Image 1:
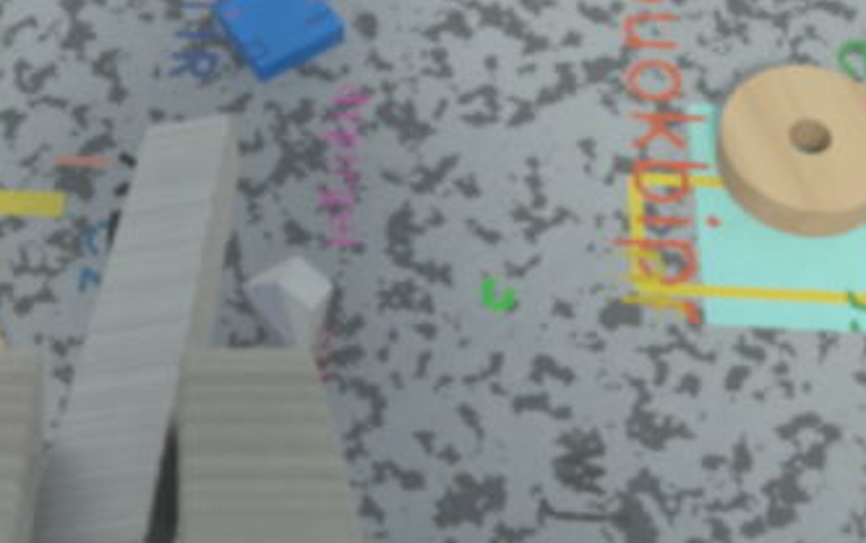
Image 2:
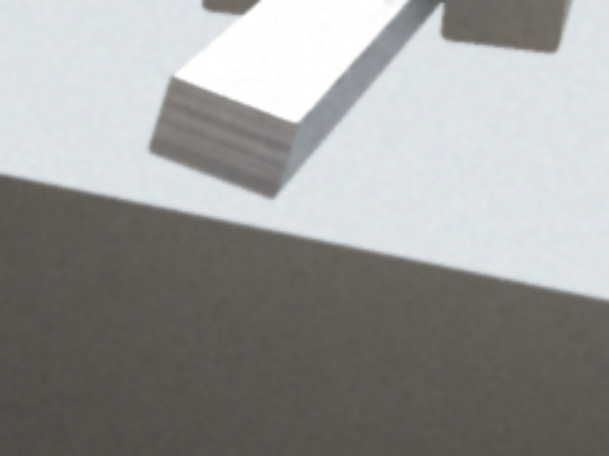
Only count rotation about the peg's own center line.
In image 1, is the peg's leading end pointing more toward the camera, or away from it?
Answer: away

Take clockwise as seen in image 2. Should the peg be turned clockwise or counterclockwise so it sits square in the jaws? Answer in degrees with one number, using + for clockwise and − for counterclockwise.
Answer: -13

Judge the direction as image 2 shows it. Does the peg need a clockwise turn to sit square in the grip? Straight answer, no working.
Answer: no

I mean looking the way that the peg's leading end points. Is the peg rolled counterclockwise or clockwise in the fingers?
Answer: counterclockwise

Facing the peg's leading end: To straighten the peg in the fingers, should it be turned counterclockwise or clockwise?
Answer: counterclockwise
